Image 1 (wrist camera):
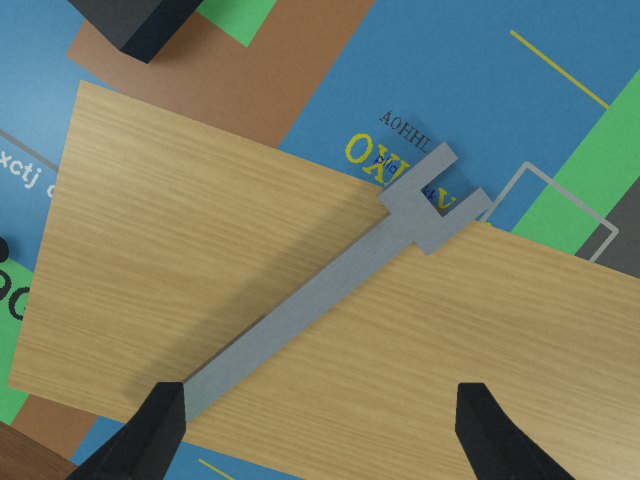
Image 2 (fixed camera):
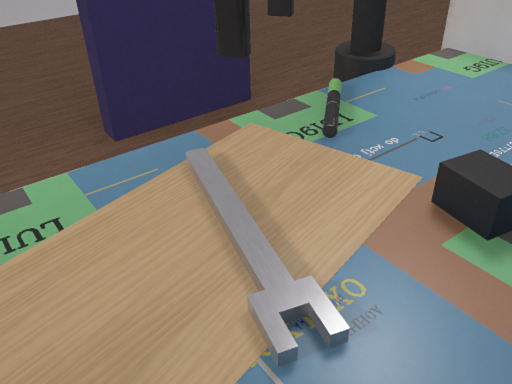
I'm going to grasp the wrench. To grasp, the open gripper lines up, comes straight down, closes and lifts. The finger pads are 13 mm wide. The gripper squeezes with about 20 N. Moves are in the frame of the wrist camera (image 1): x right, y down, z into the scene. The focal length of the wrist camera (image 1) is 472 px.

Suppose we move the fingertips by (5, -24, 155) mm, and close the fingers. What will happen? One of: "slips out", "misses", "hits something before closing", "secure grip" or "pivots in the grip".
pivots in the grip
